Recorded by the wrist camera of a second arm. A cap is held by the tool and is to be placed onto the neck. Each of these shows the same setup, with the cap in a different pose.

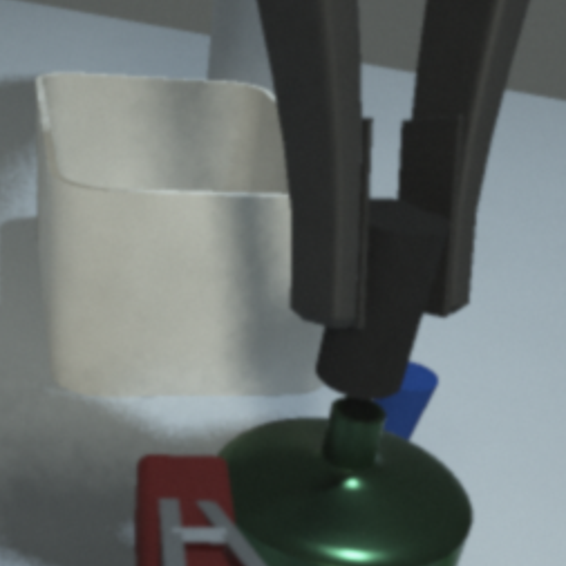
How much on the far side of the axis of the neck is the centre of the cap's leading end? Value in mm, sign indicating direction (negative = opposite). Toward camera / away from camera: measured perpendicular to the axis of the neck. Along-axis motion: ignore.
-1.6
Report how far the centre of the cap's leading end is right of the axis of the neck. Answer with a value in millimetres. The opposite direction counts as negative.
-1.6
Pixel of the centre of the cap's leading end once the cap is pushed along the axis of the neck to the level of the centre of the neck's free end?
(350, 411)

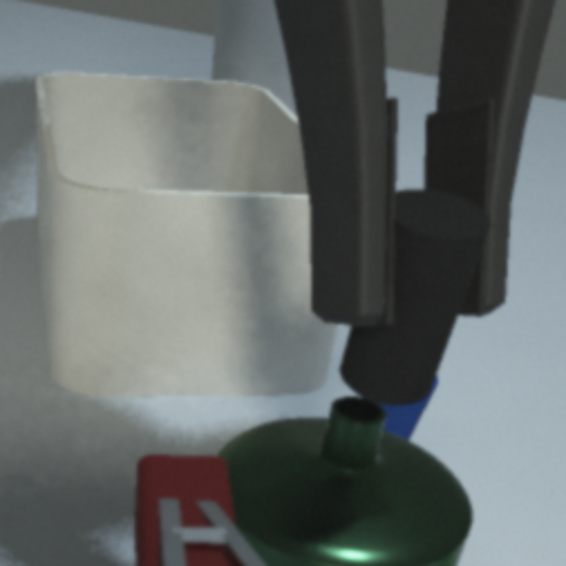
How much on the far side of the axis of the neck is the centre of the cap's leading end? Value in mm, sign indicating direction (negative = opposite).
-10.0
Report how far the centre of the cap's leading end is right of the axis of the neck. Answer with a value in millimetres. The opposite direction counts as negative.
3.4
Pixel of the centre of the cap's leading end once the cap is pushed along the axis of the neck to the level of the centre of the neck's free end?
(370, 437)

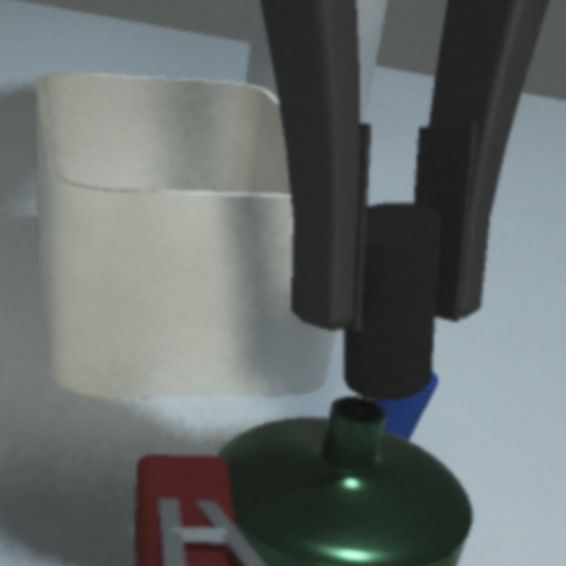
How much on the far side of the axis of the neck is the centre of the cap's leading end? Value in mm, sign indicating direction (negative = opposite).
2.9
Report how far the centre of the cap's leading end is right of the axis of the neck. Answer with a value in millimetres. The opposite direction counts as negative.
3.9
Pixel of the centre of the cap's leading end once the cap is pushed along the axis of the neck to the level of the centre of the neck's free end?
(379, 406)

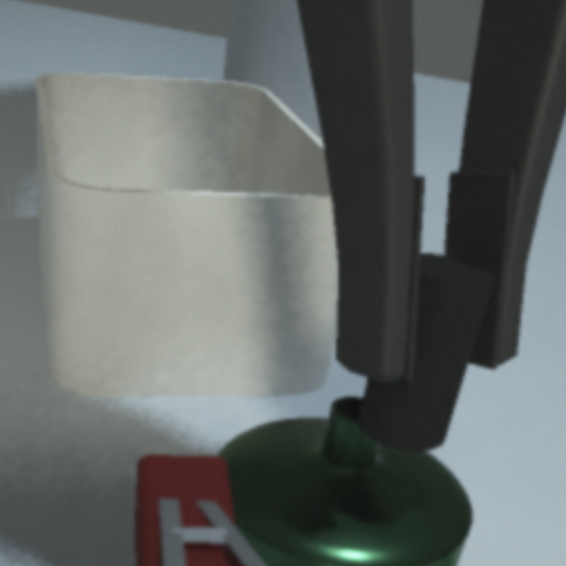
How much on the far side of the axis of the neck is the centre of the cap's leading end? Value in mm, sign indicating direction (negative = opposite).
-6.7
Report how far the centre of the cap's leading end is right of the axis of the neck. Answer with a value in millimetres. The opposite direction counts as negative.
8.8
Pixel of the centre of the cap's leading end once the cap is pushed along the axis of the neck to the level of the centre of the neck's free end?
(399, 435)

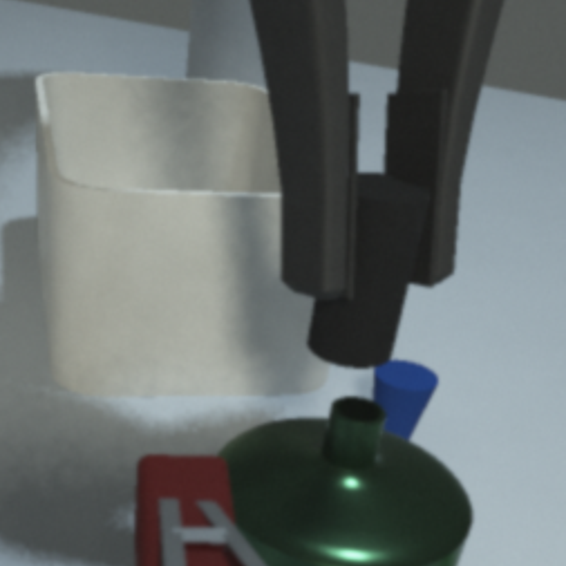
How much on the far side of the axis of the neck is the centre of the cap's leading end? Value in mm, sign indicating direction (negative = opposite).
5.0
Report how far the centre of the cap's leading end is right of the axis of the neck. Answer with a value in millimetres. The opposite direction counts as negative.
-4.5
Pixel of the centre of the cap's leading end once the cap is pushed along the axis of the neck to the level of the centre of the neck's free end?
(339, 393)

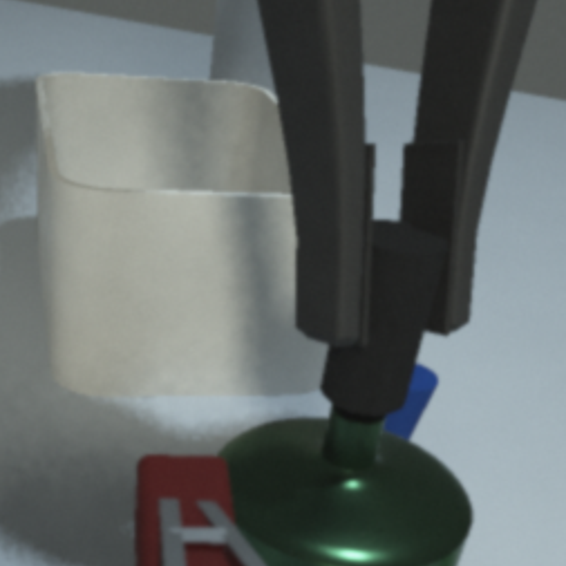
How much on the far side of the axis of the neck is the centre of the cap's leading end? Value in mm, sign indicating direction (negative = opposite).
0.0
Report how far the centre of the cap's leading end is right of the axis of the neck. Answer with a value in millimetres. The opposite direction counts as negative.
0.0
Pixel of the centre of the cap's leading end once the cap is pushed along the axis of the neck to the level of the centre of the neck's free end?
(358, 409)

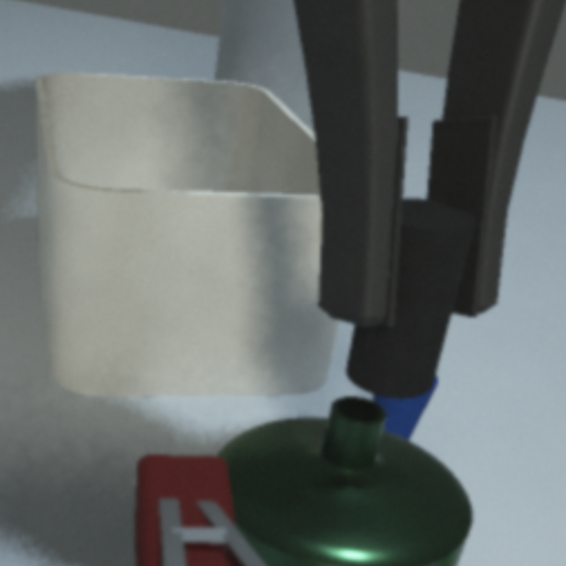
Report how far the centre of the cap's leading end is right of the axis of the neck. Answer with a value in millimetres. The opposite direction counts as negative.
4.2
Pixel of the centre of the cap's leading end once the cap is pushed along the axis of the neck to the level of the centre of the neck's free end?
(379, 413)

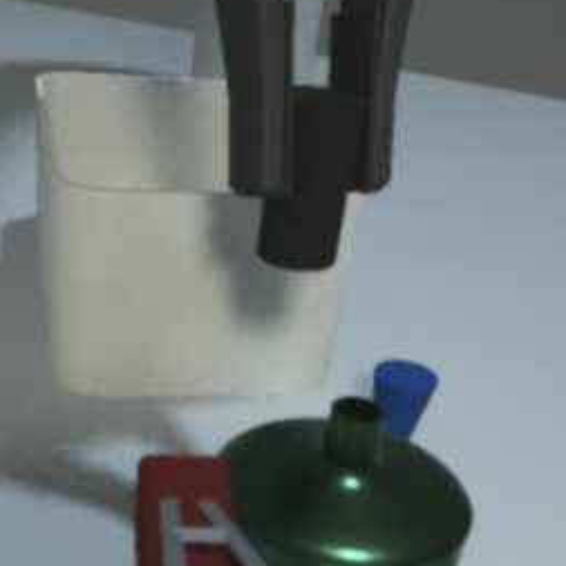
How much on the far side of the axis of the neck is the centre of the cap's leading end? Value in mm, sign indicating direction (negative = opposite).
24.6
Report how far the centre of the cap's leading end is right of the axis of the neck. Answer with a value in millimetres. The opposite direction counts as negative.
-18.7
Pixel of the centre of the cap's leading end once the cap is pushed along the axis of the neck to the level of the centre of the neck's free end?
(281, 342)
